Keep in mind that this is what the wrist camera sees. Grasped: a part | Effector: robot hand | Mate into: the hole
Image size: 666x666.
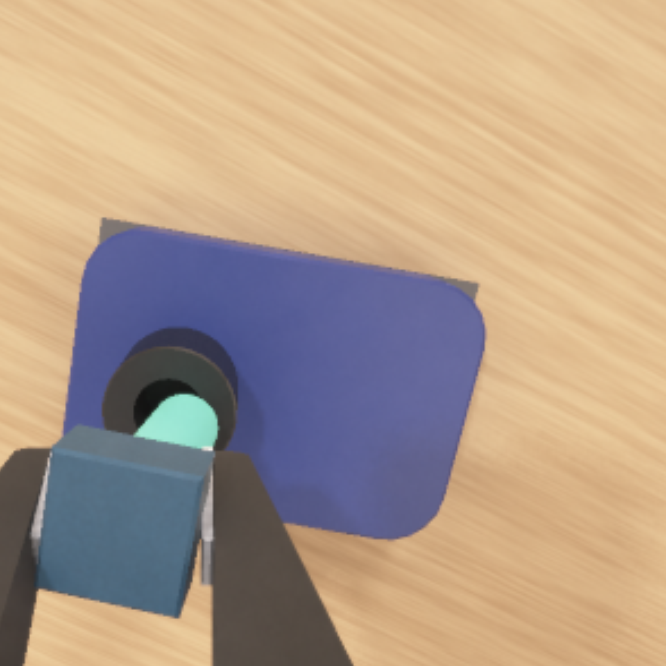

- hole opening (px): [169, 413]
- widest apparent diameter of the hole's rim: 72 px
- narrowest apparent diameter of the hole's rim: 69 px
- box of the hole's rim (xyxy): [133, 378, 204, 448]
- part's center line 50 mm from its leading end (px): [121, 527]
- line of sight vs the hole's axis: 15.2 degrees
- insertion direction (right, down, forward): [0.06, -0.30, 0.95]
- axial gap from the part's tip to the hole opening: 2 mm
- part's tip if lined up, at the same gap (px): [168, 416]
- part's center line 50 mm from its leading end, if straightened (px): [154, 545]
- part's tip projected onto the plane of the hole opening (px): [186, 423]
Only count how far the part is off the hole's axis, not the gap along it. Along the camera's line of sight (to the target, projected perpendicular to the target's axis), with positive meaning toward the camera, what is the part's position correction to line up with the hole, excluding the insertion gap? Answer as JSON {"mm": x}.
{"mm": 1}
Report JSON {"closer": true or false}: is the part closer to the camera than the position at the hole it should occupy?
{"closer": false}
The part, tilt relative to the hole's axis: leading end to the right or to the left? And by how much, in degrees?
right, 4.7 degrees
